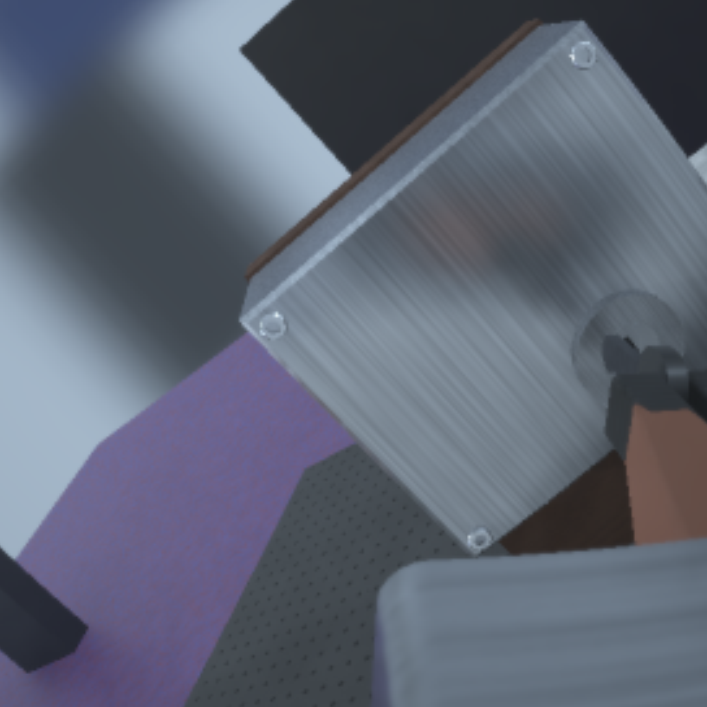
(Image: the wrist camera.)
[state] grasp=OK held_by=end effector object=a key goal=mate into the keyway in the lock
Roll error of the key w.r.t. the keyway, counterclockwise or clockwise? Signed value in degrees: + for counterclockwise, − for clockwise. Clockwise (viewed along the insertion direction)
-41.8
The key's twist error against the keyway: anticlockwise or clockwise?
The twist error is clockwise.
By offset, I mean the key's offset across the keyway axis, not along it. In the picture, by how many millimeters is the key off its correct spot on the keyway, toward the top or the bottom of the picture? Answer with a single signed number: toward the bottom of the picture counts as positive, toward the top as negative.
-2 mm
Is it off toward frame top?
Yes
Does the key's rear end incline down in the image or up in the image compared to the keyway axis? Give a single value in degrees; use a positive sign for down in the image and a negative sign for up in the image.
-5.0
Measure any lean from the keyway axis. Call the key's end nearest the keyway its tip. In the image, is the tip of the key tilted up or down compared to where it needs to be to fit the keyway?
down
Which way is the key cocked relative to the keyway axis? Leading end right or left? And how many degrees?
Right, 4.3°
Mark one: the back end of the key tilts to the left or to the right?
left
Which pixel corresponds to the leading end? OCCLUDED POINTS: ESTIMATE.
(607, 348)
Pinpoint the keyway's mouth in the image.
(632, 351)
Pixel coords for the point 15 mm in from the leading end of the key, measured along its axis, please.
(626, 366)
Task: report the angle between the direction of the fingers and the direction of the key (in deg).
8.2°
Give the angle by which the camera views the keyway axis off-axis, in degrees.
28.7°
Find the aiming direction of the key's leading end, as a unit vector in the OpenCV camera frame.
[0.09, -0.09, 0.99]
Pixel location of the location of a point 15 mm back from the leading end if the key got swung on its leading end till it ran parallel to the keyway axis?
(630, 372)
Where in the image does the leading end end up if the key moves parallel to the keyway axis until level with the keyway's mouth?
(602, 343)
